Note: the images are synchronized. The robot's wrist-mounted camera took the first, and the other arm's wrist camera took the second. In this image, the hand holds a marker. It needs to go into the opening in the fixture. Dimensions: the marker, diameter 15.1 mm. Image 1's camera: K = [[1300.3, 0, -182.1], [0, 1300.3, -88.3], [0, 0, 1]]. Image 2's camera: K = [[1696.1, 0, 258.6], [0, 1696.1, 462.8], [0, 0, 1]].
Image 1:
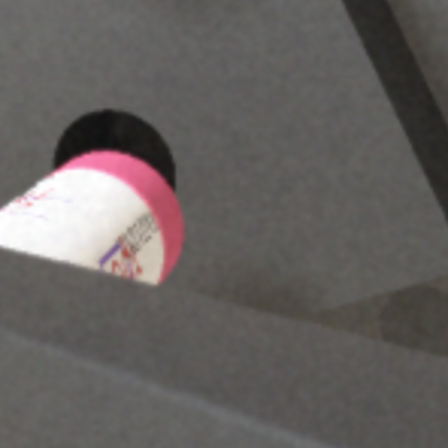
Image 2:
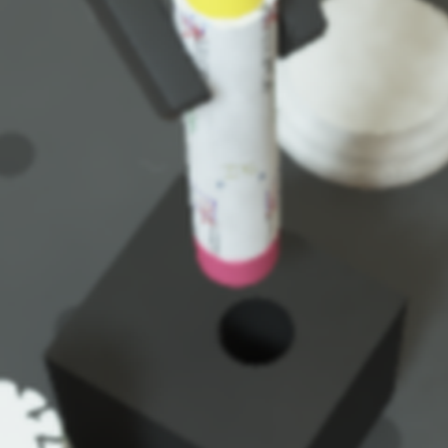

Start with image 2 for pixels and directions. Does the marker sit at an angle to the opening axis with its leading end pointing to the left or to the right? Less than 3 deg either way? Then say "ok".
ok
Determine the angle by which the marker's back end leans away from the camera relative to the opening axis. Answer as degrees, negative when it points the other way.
0
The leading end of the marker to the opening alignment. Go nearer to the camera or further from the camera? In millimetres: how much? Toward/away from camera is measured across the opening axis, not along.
5 mm nearer
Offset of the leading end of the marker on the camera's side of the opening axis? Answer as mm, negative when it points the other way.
-5
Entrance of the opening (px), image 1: (113, 171)
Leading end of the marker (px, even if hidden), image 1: (113, 220)
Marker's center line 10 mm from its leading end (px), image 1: (88, 243)
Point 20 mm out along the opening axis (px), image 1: (67, 207)
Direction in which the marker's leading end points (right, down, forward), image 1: [0.46, -0.02, 0.89]
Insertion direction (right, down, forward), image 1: [0.46, -0.02, 0.89]
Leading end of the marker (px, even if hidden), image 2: (237, 252)
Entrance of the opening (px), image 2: (256, 331)
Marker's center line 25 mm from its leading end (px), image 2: (234, 181)
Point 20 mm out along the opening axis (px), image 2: (254, 283)
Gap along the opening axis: 23 mm
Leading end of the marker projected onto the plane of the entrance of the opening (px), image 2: (240, 309)
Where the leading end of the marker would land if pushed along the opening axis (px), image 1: (161, 176)
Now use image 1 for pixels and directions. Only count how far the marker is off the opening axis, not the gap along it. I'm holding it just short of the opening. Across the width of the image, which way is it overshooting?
To the right.
